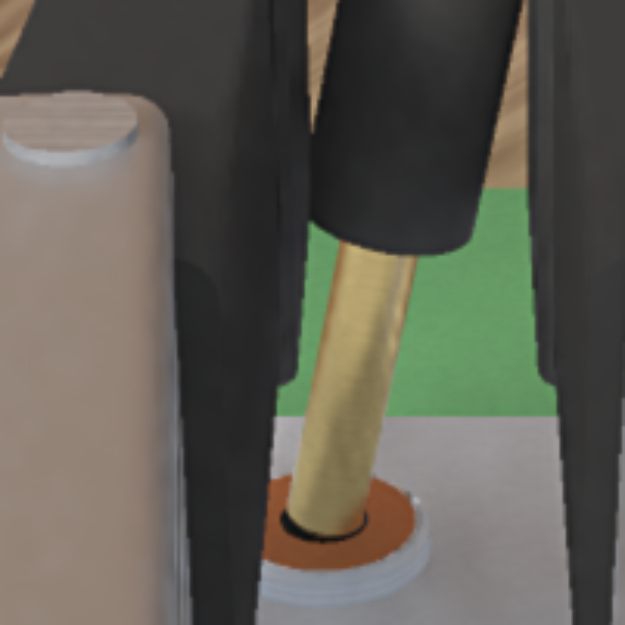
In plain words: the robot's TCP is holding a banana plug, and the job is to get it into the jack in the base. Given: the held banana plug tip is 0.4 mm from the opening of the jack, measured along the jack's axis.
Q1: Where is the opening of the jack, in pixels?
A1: (324, 519)
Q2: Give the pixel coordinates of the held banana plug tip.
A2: (322, 523)
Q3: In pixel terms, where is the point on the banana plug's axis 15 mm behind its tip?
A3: (375, 267)
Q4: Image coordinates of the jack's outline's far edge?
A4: (323, 495)
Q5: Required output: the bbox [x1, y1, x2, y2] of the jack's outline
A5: [279, 495, 368, 544]
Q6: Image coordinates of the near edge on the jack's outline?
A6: (324, 544)
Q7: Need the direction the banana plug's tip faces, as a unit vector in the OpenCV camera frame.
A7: [-0.17, 0.92, 0.35]
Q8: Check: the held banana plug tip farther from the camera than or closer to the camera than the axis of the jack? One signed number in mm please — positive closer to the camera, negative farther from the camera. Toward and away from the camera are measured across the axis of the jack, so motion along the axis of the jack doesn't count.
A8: 1.0
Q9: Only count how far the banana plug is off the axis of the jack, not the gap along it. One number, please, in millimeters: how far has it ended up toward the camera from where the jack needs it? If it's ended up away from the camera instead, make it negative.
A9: +1.0 mm
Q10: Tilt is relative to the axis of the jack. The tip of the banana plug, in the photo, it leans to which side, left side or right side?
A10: left
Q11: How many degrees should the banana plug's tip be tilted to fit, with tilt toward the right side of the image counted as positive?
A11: 11.5°
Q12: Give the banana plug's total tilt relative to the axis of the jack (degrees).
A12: 11.5
